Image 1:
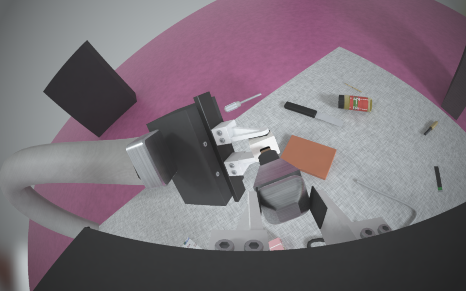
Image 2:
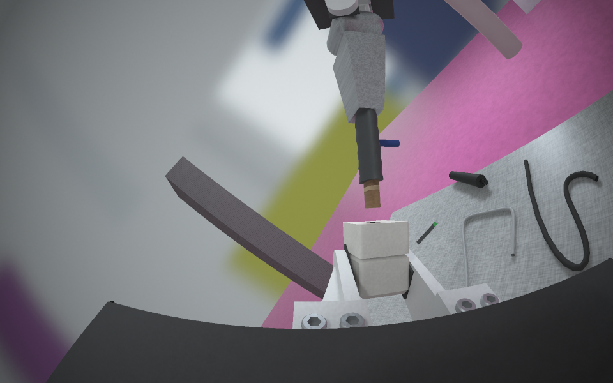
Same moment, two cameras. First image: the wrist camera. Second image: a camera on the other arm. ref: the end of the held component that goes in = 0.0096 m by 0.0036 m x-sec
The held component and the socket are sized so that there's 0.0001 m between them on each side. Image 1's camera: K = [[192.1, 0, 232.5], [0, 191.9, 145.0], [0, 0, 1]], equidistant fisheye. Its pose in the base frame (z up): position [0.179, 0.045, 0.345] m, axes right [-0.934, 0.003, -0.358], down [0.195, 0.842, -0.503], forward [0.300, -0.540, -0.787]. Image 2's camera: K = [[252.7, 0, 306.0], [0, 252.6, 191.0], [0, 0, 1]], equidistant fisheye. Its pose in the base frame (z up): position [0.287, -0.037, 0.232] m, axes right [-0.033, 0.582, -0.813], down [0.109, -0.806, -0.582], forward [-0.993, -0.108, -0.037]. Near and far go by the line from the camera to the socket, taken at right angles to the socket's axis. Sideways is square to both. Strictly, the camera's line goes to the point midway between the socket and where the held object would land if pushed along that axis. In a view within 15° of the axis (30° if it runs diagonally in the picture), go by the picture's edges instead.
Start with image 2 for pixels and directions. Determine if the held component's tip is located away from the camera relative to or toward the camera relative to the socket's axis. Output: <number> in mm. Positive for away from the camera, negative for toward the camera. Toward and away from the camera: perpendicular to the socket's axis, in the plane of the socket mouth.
0.0
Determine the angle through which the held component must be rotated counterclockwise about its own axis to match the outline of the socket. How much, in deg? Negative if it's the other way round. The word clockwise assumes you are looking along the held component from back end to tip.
0
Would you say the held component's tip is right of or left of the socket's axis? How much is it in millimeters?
0.0 mm
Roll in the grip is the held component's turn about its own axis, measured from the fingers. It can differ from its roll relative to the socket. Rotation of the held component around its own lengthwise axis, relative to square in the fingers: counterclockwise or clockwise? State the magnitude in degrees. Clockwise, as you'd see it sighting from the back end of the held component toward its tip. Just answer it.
Counterclockwise, 24 degrees
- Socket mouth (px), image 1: [265, 149]
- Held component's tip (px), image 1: [265, 151]
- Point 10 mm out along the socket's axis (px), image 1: [266, 153]
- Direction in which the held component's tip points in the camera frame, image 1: [0.03, -0.31, 0.95]
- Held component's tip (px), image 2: [372, 208]
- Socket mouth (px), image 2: [373, 222]
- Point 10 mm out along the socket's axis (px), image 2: [371, 193]
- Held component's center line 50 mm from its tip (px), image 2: [360, 79]
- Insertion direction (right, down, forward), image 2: [0.03, 1.00, -0.09]
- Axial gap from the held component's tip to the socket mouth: 4.9 mm
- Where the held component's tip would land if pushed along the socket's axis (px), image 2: [373, 222]
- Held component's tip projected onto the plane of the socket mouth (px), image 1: [265, 149]
